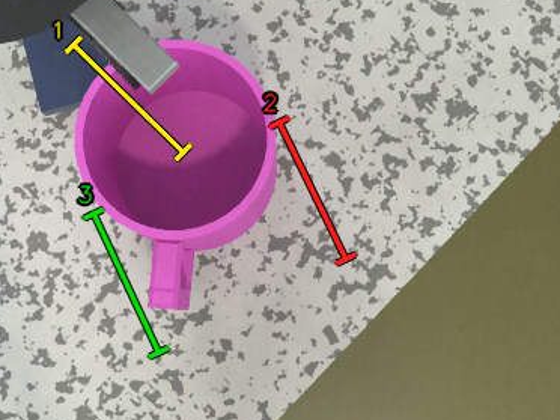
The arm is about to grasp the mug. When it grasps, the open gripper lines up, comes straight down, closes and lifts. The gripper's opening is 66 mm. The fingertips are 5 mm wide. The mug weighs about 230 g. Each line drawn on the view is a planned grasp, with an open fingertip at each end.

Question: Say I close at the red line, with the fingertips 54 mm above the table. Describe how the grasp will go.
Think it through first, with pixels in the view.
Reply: Open fingertips: (279, 122) and (345, 259)
Way in: a finger hits the mug at (266, 97).
Answer: A finger hits the mug on the way in.
